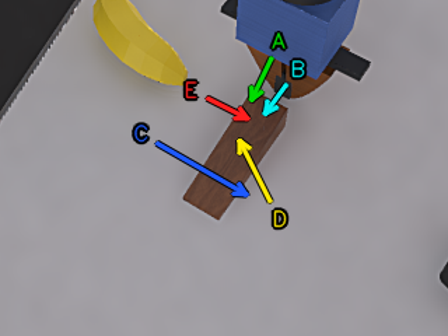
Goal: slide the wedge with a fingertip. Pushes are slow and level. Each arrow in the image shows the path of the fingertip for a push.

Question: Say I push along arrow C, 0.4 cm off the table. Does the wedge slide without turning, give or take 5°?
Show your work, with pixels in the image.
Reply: The push goes from (157, 143) to (246, 194).
In the image, it goes mostly right.
The center of mass is at (244, 144).
The push's line passes below the center of mass.
Pushing right, below the center of mass, turns it counterclockwise.
Answer: No.
